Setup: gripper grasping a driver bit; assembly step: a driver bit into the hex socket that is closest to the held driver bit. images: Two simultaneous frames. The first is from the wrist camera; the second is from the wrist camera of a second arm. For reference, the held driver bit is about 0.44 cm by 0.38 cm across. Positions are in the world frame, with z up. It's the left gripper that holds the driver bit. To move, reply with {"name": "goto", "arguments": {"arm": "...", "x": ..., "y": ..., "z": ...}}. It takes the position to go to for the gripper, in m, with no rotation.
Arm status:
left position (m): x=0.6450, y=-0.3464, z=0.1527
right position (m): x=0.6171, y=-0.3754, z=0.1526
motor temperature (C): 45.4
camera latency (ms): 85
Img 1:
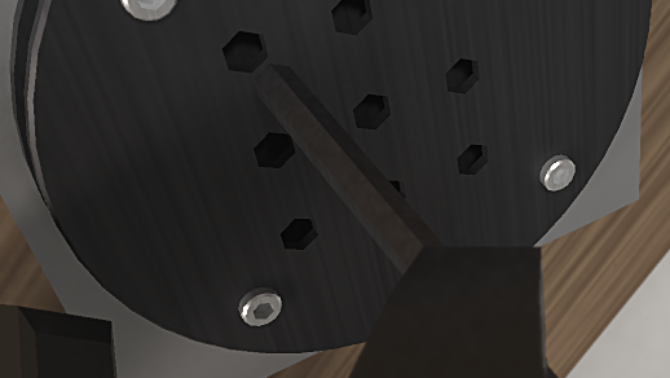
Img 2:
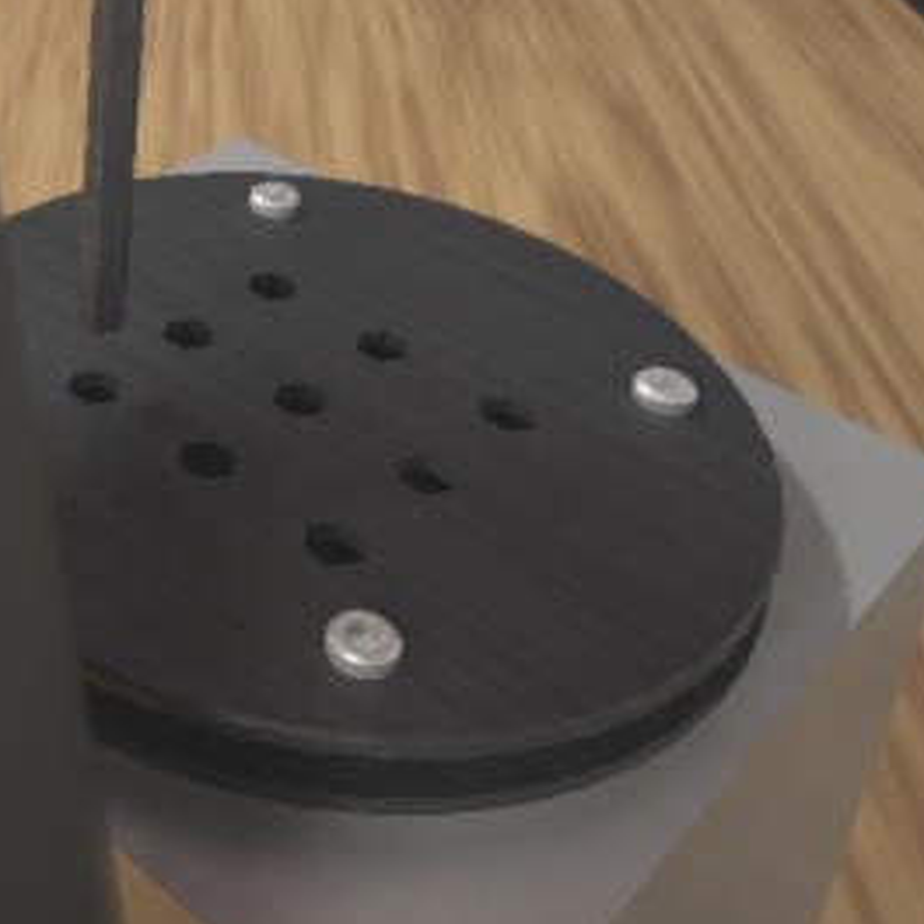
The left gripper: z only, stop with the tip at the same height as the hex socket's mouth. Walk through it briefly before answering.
Now at x=0.6450, y=-0.3464, z=0.1527
Move by x=0.0000, y=0.0000, z=-0.0065
x: 0.6450 + 0.0000 = 0.6450
y: -0.3464 + 0.0000 = -0.3464
z: 0.1527 - 0.0065 = 0.1462
Final answer: {"name": "goto", "arguments": {"arm": "left", "x": 0.6450, "y": -0.3464, "z": 0.1462}}

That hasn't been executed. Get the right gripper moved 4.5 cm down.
{"name": "goto", "arguments": {"arm": "right", "x": 0.6171, "y": -0.3754, "z": 0.1076}}
